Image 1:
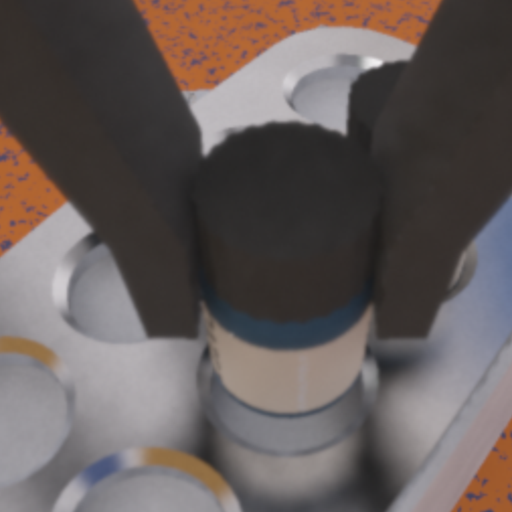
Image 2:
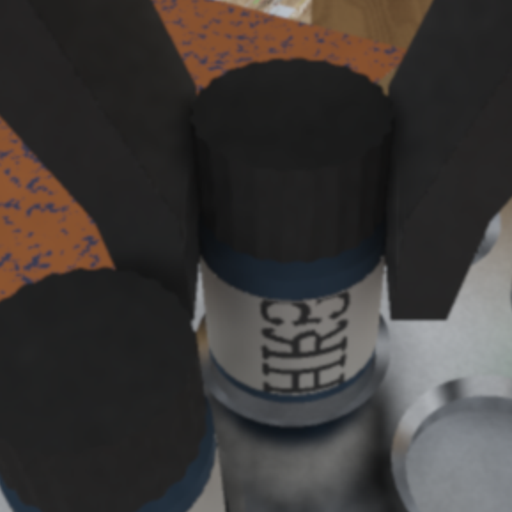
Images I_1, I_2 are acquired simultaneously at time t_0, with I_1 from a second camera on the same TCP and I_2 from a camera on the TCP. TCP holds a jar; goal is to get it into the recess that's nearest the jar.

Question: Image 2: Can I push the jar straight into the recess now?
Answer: Not yet. Swing the jar's top 3° toward the camera, pivoting on its bottom. Shift the jar 2.1 mm away from the camera. Then push it straight in.
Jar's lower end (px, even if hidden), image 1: x=287, y=356
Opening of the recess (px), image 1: x=287, y=375
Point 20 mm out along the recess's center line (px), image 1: x=287, y=292
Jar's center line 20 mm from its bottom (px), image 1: x=287, y=277
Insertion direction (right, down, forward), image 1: [0.00, 0.60, 0.80]
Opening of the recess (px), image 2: x=292, y=342
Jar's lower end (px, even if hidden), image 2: x=292, y=346
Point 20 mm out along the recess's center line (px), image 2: x=292, y=240
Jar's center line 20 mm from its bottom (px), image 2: x=292, y=235
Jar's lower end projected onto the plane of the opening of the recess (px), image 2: x=292, y=354
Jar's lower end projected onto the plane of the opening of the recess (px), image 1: x=287, y=363
